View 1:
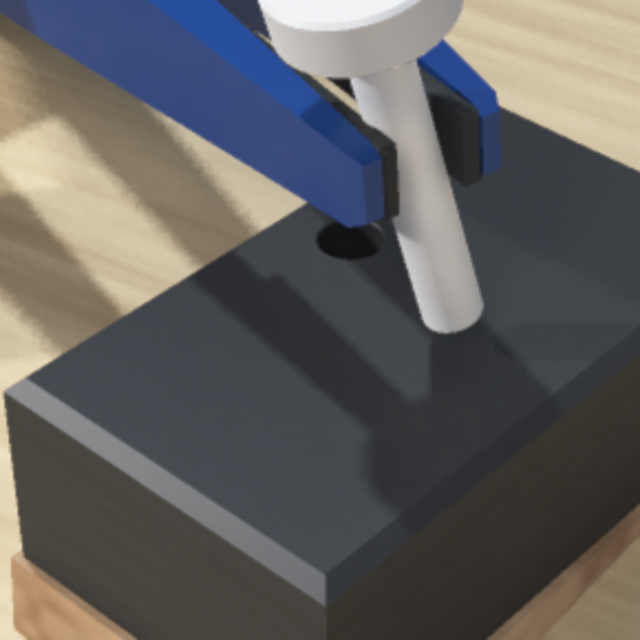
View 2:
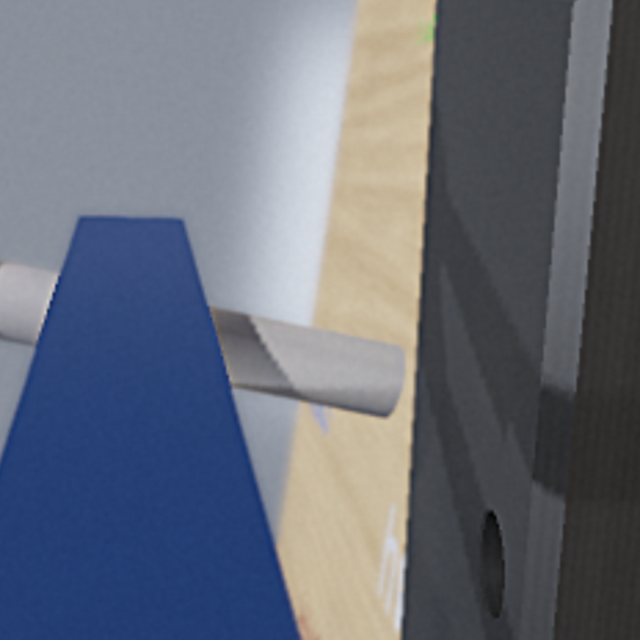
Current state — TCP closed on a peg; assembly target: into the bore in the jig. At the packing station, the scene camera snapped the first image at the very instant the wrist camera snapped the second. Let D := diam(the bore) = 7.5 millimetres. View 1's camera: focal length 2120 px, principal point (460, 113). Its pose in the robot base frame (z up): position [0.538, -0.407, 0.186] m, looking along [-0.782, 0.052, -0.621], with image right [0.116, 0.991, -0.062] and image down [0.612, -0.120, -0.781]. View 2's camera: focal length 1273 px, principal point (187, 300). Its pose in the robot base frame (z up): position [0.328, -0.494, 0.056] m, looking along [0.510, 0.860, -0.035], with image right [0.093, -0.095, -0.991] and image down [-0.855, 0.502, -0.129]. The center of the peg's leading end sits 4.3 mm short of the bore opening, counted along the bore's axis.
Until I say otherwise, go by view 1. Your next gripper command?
Swing the peg's rear end 13° right and 7° away from the camera, pivoting on its tip. Move the peg 11 mm left and 18 mm away from the camera. Then slide it straight in.
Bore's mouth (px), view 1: (350, 238)
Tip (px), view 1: (452, 309)
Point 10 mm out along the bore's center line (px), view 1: (350, 164)
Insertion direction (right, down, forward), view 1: [-0.02, 0.84, 0.54]
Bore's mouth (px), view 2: (490, 564)
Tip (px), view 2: (391, 382)
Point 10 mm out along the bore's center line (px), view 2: (351, 563)
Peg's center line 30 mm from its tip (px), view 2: (46, 310)
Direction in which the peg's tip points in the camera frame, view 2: [0.97, 0.21, 0.15]
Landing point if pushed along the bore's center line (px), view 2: (442, 382)
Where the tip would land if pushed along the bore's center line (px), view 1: (451, 342)

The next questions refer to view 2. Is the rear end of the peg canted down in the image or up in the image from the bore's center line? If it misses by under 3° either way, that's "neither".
Up
